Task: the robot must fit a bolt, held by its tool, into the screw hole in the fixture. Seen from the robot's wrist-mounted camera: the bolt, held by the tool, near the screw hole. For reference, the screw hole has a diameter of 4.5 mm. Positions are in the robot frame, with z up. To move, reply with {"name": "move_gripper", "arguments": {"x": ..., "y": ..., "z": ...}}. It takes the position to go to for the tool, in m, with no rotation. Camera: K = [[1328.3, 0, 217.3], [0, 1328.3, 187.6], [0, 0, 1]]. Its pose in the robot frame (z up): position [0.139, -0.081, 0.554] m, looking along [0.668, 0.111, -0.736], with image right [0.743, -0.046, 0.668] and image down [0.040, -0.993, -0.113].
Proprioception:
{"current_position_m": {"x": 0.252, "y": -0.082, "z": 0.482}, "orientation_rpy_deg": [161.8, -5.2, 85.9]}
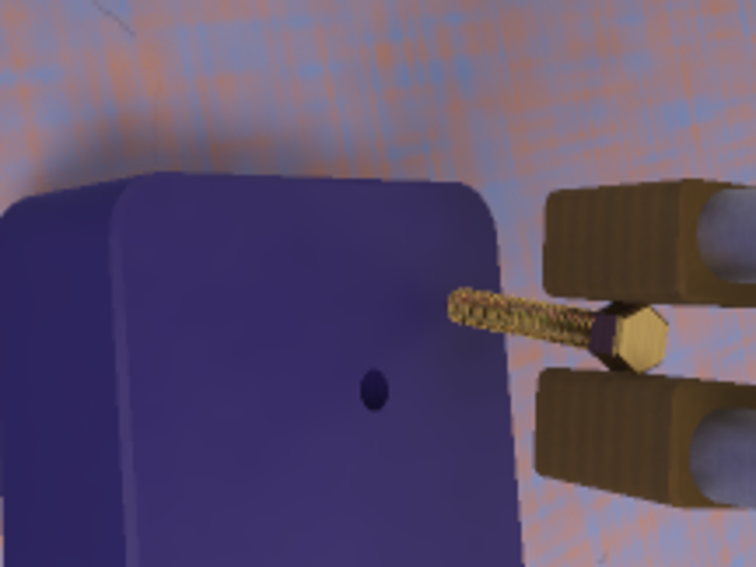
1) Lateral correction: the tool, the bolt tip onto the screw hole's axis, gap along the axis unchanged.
{"name": "move_gripper", "arguments": {"x": 0.240, "y": -0.091, "z": 0.482}}
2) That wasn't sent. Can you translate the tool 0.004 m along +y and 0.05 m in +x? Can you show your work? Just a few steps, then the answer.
Now at {"x": 0.252, "y": -0.082, "z": 0.482}
Move by {"x": 0.050, "y": 0.004, "z": 0.000}
x: 0.252 + 0.050 = 0.302
y: -0.082 + 0.004 = -0.078
z: 0.482 + 0.000 = 0.482
=> {"name": "move_gripper", "arguments": {"x": 0.302, "y": -0.078, "z": 0.482}}
